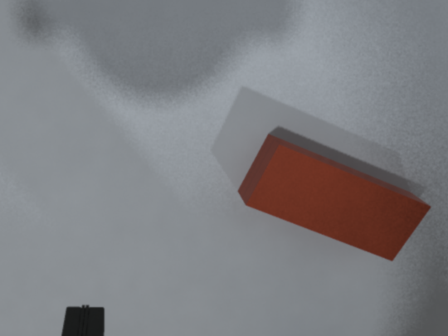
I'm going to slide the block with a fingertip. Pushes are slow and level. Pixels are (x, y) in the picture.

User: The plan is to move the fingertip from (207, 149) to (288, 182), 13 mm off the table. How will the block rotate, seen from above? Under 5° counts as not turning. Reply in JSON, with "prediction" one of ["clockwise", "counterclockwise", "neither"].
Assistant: {"prediction": "neither"}
